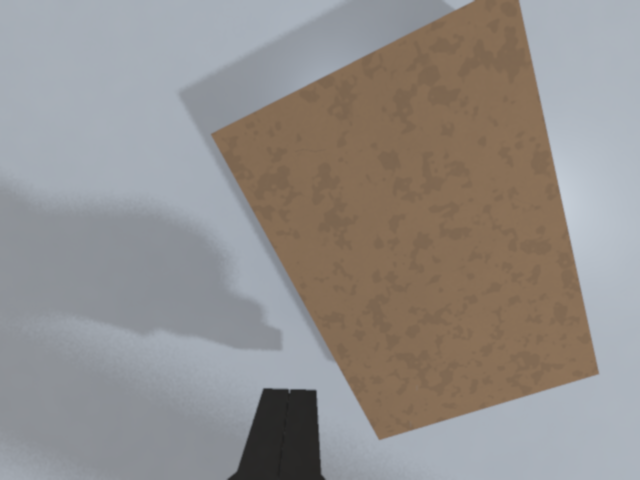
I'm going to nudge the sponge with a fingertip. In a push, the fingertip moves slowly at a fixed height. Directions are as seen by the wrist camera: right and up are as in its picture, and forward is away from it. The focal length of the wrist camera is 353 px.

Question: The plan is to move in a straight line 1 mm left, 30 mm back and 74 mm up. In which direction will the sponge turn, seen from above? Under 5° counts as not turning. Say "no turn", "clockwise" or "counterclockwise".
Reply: clockwise

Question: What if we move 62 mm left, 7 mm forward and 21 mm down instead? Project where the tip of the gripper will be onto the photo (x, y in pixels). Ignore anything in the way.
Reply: [115, 452]

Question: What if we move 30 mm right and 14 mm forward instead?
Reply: [373, 382]

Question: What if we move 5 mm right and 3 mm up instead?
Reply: [304, 392]

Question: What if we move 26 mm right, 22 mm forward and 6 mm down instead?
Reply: [361, 390]

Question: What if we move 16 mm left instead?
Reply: [242, 400]
